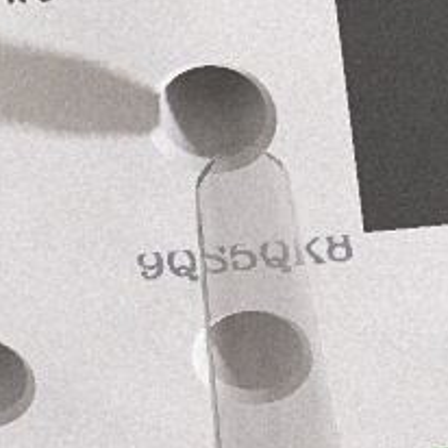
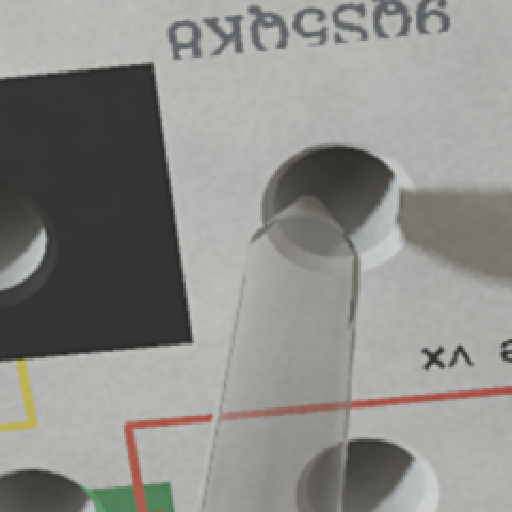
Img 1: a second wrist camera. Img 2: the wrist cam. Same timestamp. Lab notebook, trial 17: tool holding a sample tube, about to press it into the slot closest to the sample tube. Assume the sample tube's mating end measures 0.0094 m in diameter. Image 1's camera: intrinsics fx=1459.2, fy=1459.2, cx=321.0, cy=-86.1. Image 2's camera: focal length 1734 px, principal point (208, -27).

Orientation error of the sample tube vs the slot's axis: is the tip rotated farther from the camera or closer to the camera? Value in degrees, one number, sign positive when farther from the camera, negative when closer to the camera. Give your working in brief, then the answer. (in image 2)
If it were straight, the sample tube would be seen about 32° from end-on
It's seen about 33° from end-on
Its rear end leans 33 - 32 = 1° farther from the camera, so its tip points closer to the camera
Final answer: -1
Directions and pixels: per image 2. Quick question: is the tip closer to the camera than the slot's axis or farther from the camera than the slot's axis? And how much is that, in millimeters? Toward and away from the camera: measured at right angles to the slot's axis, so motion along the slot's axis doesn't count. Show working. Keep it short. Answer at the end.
Image 2: tip at (309, 207), slot at (339, 209)
Image 1: tip at (237, 144), slot at (211, 118)
Let g be the gap along the axis, d the offset away from image 2's camera, and s the offset to the right in image 2
s ≈ -2.5 mm
In image 2 it looks -0.4 mm out along the axis: 0.53 g + 0.85 d + 0.01 s = -0.4
In image 1 it looks 2.2 mm out along the axis: 0.54 g - 0.82 d + 0.22 s = 2.2
Solving: g = 2.3 mm, d = -1.9 mm
Final answer: Closer, 1.9 mm
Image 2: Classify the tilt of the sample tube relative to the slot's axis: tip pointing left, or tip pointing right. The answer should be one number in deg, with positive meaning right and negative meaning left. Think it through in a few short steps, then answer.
Tip at (309, 207)
30 mm back along its center line: (277, 449)
If it were straight, that would be at (332, 444)
The difference has a component of 55.9 px left
At about 14.76 px/mm, that's 55.9 / 14.76 = 3.8 mm
Its rear end leans asin(3.8 / 30) = 7° that way, so its tip points right
Final answer: 7
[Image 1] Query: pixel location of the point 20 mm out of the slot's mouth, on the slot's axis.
(195, 239)
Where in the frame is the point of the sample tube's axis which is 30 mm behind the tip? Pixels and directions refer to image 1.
(263, 340)
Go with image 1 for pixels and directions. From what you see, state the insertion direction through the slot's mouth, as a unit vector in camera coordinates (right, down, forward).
[0.00, -0.41, 0.91]
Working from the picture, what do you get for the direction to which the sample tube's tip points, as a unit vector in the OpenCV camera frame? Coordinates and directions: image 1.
[-0.12, -0.39, 0.91]
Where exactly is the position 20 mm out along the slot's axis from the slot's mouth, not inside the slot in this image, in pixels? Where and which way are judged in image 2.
(357, 353)
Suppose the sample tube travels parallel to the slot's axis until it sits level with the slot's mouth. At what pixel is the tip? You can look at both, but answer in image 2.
(307, 193)
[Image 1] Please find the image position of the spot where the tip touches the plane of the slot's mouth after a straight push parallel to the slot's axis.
(238, 131)
